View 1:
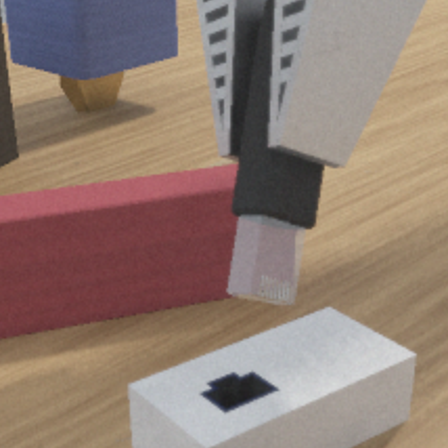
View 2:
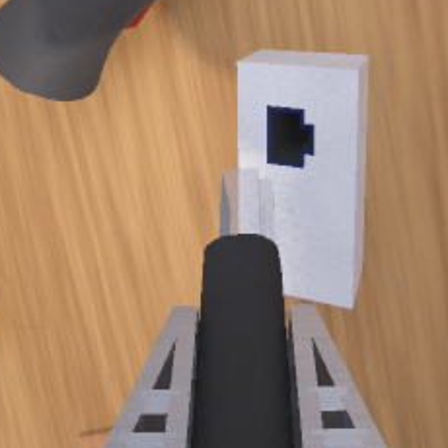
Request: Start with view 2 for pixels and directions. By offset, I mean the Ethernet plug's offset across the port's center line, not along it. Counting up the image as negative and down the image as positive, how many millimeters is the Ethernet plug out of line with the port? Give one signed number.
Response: +3.3 mm
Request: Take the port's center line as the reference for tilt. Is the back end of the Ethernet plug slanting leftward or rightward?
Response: It slants rightward.
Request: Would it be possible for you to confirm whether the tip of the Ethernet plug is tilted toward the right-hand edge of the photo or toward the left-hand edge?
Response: It is tilted toward the left-hand edge.
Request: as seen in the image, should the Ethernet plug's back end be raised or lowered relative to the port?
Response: it should be raised.
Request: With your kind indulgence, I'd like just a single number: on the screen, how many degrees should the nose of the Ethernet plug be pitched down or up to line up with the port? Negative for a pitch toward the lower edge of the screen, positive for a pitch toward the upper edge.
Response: -26°
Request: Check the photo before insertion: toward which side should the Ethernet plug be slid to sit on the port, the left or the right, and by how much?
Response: The right, 2.2 mm
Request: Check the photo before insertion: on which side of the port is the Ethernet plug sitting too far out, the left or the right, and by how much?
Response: The left, 2.2 mm
